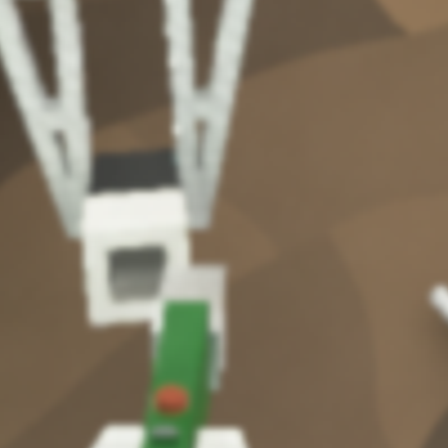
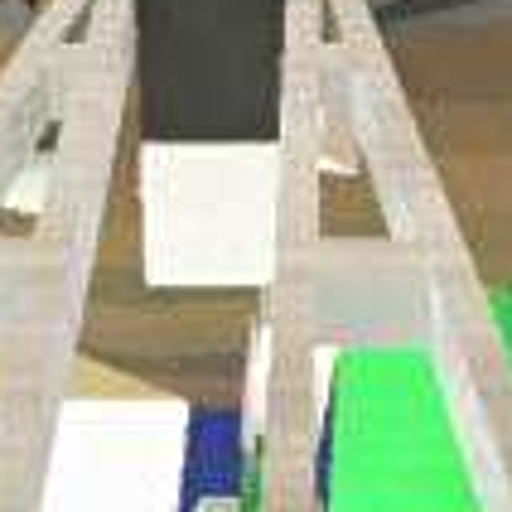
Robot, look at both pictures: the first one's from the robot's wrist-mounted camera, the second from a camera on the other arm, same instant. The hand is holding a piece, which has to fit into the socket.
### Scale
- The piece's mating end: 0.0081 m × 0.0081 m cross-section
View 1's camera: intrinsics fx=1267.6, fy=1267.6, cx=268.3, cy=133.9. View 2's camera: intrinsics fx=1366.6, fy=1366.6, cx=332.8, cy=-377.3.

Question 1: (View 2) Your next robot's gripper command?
Swing the piece's rear end 7 degrees to the right and 7 degrees toward the viewer, pivoting on its tip. Twist it 3 degrees anticlockwise, as seen from its rear end. Move the piece 7.9 mm to the left. Then guide it straight in.
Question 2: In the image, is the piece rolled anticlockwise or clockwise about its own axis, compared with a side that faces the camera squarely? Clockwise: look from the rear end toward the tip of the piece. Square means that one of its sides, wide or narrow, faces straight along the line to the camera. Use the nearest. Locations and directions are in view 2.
Clockwise
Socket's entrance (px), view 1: [138, 274]
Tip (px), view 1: [196, 291]
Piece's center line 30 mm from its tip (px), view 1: [177, 413]
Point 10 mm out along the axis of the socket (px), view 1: [138, 299]
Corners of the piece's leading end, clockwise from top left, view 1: [167, 265], [224, 266], [224, 316], [168, 315]
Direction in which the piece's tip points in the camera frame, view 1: [0.02, -0.36, 0.93]
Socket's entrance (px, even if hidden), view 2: [224, 237]
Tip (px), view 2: [298, 301]
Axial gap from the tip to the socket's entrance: 8.4 mm
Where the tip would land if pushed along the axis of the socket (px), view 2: [298, 236]
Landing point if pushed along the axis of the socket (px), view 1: [193, 270]
